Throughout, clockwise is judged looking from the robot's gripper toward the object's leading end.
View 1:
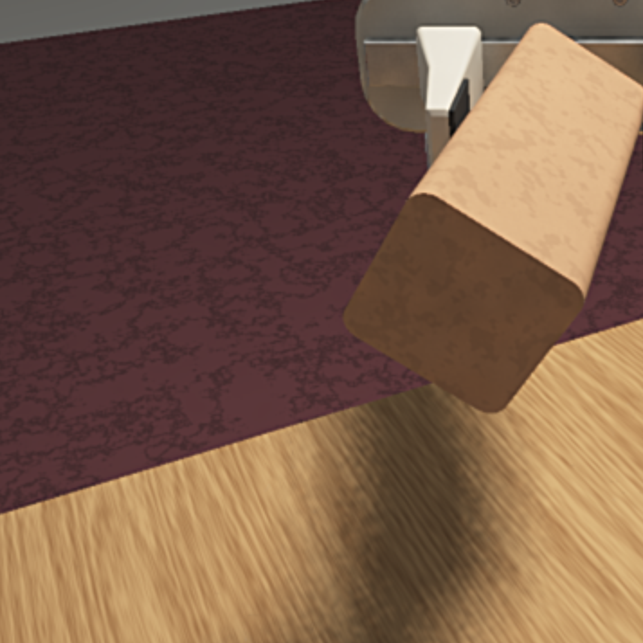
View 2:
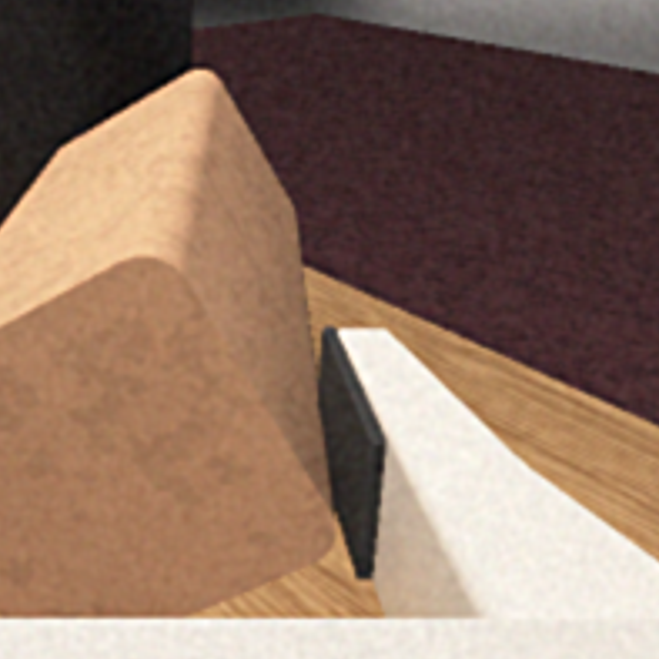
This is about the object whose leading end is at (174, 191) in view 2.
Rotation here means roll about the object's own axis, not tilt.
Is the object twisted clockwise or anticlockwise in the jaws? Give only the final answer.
anticlockwise
